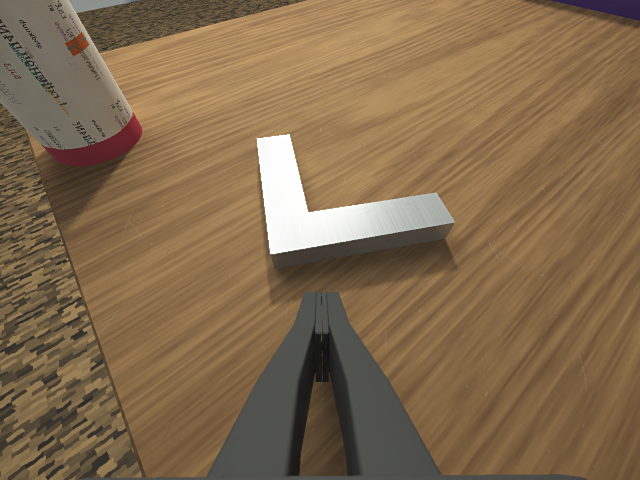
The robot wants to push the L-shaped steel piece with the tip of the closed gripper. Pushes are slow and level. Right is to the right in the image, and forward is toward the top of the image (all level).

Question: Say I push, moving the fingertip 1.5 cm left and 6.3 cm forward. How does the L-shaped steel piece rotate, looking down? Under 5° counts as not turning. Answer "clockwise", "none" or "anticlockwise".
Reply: clockwise
